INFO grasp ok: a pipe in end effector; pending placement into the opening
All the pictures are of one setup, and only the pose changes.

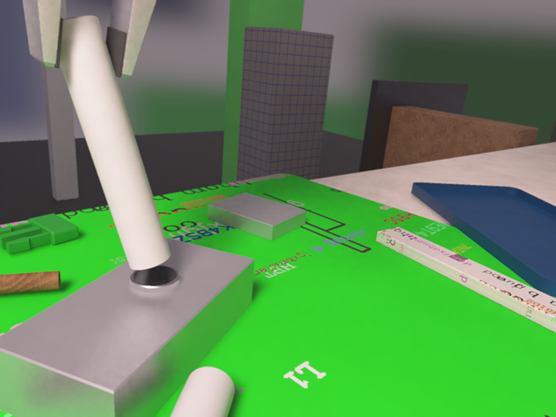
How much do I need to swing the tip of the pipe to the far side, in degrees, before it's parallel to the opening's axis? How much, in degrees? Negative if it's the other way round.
5

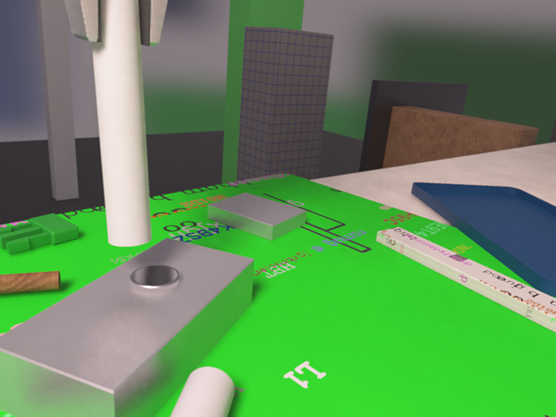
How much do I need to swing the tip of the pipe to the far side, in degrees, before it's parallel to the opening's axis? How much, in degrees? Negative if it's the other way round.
5
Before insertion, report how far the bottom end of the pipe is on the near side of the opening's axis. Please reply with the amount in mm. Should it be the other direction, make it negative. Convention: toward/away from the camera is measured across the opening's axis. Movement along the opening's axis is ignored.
-5.4
